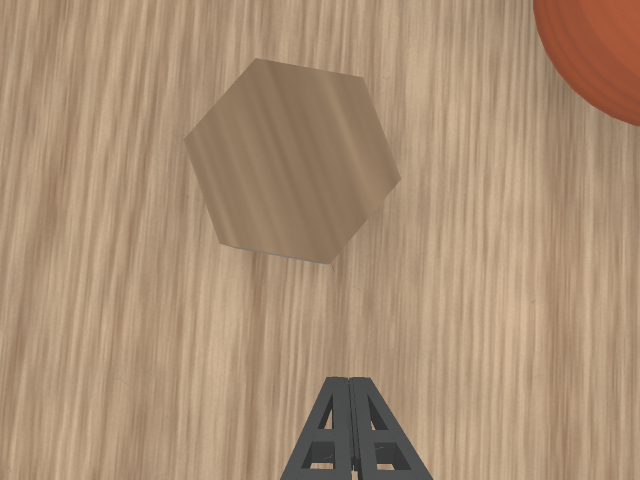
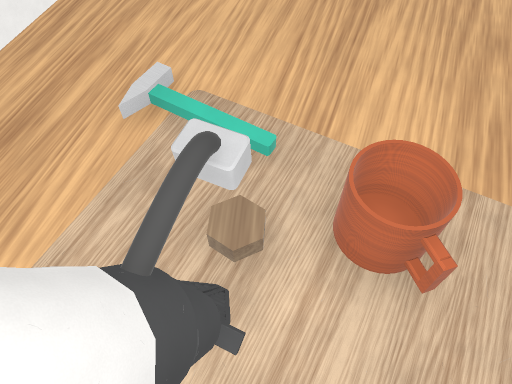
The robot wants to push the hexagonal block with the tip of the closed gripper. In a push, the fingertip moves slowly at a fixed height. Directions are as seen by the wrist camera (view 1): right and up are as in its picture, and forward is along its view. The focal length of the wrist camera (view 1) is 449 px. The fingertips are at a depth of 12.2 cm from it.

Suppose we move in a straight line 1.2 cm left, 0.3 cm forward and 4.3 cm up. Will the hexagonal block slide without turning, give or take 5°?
Yes

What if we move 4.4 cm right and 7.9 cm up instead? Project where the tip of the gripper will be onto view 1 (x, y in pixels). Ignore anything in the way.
[510, 90]
